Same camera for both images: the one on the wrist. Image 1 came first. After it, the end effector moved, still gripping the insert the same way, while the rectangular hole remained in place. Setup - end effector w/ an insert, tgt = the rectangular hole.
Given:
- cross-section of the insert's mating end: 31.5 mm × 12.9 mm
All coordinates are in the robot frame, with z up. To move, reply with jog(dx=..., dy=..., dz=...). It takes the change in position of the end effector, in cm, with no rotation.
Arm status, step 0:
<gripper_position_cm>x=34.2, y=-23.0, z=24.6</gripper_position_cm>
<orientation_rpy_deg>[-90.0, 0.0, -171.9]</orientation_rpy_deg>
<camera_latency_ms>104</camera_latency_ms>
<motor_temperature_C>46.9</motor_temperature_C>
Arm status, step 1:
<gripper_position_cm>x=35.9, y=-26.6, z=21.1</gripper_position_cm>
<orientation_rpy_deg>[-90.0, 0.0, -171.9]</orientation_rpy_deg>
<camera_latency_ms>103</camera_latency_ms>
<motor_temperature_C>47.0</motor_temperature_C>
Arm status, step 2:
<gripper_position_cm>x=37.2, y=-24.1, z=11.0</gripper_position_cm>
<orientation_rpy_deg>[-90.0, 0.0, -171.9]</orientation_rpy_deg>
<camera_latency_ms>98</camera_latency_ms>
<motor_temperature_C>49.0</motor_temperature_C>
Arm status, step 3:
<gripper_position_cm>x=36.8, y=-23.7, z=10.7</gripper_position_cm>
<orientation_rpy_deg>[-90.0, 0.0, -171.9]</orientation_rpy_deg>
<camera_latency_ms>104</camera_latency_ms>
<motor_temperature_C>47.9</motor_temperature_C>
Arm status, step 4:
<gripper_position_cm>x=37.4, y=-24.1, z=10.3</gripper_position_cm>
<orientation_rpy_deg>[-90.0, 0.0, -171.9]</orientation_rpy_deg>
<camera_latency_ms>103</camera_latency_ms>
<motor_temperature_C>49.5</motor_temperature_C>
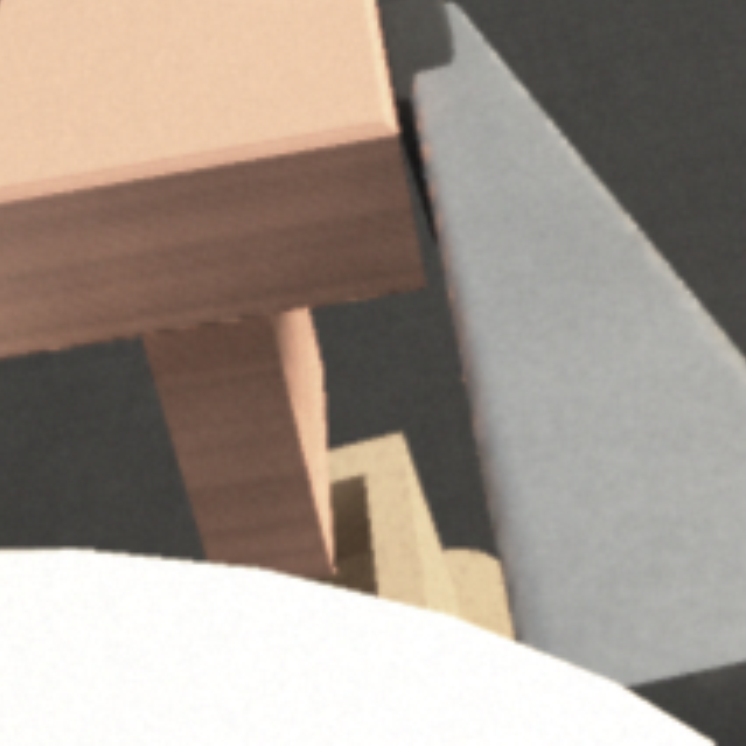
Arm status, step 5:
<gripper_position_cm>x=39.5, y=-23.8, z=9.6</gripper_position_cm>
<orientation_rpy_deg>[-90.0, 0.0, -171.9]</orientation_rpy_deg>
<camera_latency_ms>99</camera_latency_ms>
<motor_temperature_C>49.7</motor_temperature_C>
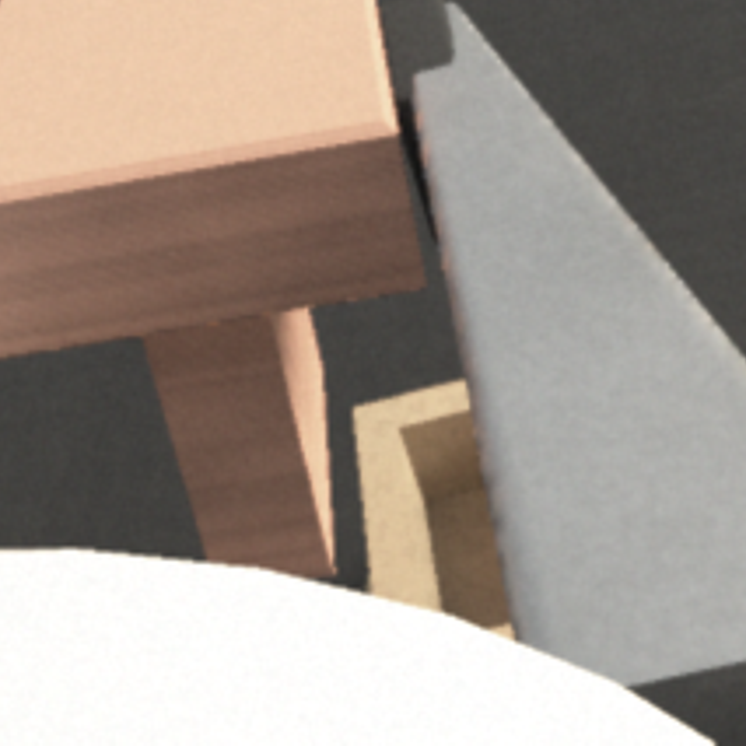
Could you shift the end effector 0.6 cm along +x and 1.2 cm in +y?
jog(dx=0.6, dy=1.2, dz=0.0)
